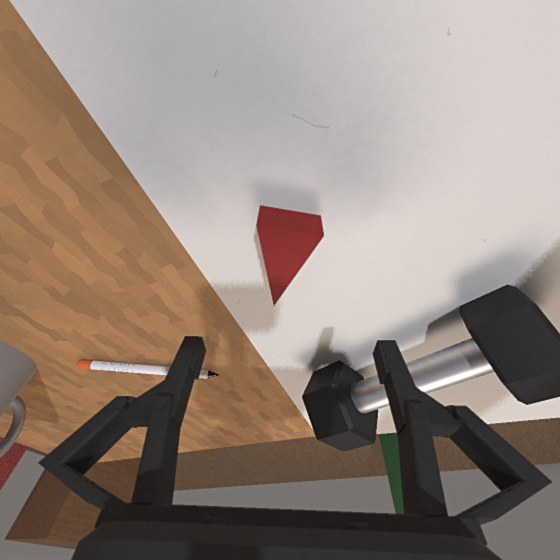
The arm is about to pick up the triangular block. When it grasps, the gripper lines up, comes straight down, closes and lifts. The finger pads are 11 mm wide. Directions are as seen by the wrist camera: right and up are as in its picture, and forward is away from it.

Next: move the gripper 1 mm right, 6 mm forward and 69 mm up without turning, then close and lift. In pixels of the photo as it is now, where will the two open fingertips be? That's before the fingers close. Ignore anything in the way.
(209, 200) and (371, 201)

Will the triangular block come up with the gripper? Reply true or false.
false
